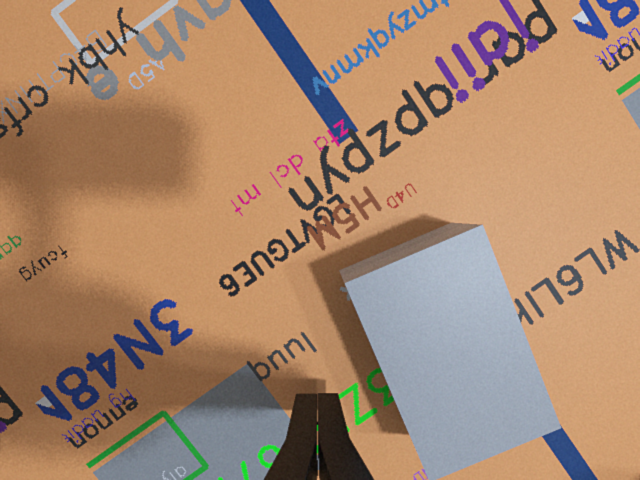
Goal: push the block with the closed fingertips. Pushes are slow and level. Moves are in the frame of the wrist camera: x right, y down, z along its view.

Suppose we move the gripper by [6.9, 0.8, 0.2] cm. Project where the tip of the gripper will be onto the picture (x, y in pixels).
[471, 424]

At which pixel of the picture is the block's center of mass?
[441, 342]

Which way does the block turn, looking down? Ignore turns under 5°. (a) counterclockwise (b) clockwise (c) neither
a

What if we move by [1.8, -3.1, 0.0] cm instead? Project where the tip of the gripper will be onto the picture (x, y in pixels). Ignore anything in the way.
[358, 340]

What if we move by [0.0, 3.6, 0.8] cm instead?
[317, 477]
